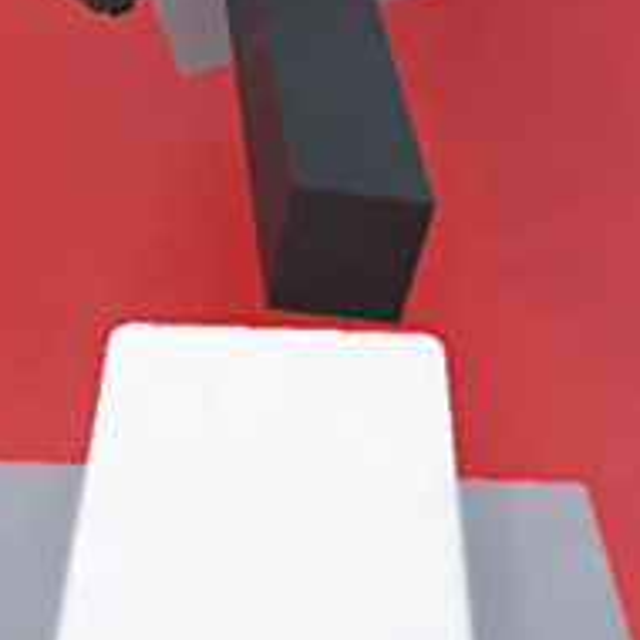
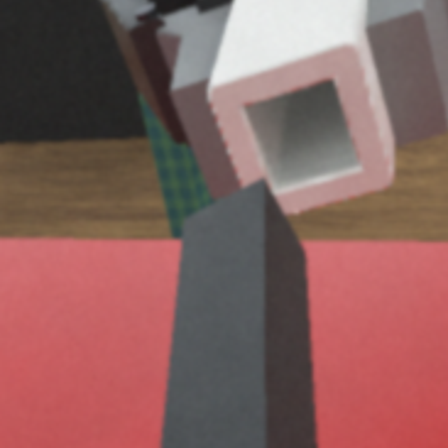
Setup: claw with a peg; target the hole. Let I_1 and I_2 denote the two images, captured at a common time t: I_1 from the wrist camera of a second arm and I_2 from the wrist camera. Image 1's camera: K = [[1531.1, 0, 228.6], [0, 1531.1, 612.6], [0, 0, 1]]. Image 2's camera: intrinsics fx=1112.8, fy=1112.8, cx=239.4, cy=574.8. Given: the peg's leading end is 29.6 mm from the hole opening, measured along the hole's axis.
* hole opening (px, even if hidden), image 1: [272, 458]
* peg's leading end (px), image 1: [349, 258]
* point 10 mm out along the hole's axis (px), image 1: [275, 385]
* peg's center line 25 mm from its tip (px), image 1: [322, 130]
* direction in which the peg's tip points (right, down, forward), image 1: [0.06, 0.71, -0.70]
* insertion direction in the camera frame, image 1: [-0.05, 0.71, -0.71]
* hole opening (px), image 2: [302, 138]
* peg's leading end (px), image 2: [245, 235]
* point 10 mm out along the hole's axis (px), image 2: [297, 166]
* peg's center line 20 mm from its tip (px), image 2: [244, 305]
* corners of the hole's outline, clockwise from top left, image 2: [243, 108], [333, 79], [359, 167], [273, 192]
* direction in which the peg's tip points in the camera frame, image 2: [0.01, -0.70, 0.71]
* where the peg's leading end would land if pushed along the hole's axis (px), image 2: [263, 145]
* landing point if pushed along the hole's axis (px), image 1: [352, 453]
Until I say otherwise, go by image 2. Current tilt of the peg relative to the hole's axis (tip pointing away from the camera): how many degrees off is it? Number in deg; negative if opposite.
3
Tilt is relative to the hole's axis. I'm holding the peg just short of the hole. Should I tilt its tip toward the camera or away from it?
Toward the camera.
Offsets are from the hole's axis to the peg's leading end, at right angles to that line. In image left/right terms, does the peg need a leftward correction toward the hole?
No
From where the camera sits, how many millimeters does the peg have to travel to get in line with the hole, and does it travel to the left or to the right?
6.2 mm, to the right
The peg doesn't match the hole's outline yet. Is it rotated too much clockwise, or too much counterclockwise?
It's rotated too much counterclockwise.
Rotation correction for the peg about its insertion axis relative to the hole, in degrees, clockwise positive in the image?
+9
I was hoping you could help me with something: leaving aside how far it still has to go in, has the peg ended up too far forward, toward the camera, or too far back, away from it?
back
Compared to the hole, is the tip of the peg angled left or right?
Left.
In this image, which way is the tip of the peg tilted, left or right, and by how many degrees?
Left, 5 degrees
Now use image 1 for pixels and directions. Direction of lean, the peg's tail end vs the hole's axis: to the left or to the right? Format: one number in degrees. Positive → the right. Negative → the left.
-6
